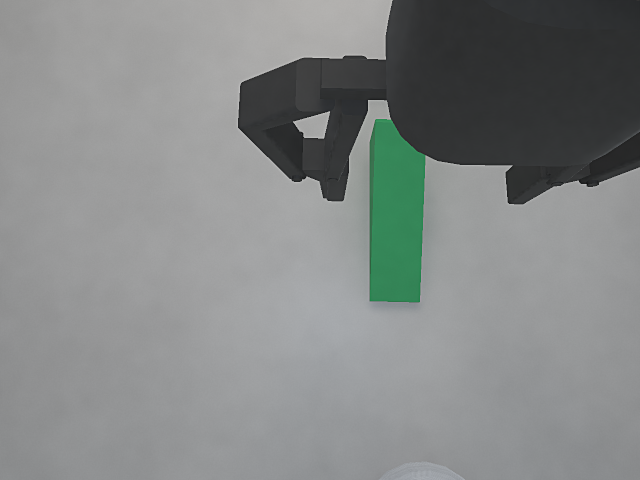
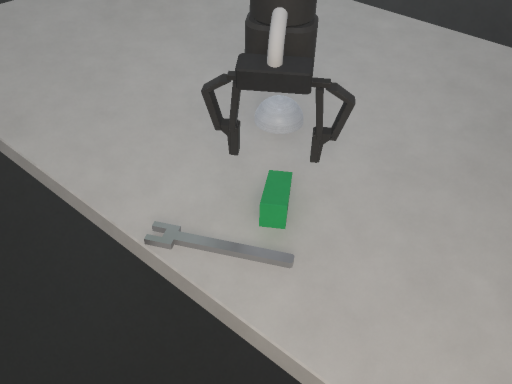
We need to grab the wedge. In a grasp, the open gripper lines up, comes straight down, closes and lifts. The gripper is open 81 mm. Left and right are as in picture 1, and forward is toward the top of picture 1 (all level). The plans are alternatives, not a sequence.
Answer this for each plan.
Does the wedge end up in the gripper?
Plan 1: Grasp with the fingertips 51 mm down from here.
Yes
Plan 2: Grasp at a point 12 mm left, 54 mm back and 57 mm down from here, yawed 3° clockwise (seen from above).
No
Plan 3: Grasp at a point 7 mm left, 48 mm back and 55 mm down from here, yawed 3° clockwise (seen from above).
No
